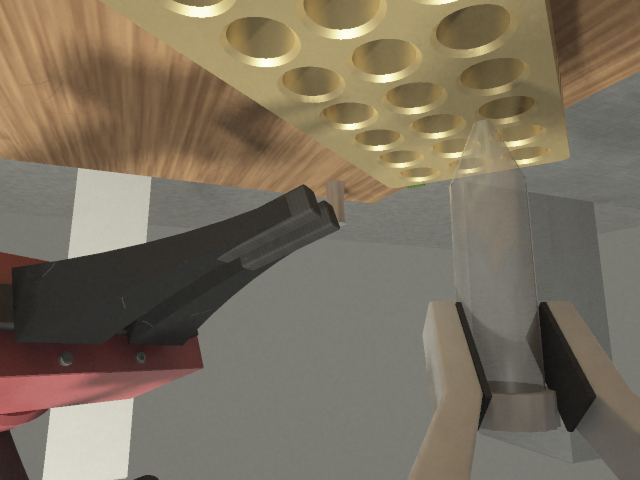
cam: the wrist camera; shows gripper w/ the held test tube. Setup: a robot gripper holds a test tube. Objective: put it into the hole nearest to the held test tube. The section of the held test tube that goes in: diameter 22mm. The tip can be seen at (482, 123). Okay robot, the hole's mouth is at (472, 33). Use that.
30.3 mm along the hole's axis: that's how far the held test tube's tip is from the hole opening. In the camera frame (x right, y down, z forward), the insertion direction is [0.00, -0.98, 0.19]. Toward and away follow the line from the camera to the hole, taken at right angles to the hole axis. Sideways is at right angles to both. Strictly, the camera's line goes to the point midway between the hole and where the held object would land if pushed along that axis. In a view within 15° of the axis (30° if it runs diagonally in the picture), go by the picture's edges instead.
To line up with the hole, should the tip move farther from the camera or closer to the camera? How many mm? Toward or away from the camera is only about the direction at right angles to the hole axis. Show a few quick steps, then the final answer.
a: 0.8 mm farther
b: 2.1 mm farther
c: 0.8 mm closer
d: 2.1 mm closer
Tip at (482, 123), hole at (472, 33)
Gap along the axis ≈ 30.3 mm
Pushed straight in, it lands at (476, 36)
Its miss has a component of 3.9 px farther from the camera
Scale that way ≈ 1.86 px/mm
Offset = 3.9 / 1.86 = 2.1 mm
Answer: d
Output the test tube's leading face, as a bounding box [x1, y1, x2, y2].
[473, 119, 491, 127]
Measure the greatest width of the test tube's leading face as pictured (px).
19
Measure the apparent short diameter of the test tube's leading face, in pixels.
7
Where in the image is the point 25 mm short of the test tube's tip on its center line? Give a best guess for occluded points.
(488, 201)
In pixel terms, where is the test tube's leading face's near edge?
(482, 120)
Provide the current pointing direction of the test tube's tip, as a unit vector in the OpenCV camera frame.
[0.00, -0.98, 0.19]
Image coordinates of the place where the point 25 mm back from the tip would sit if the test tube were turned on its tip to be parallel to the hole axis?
(488, 201)
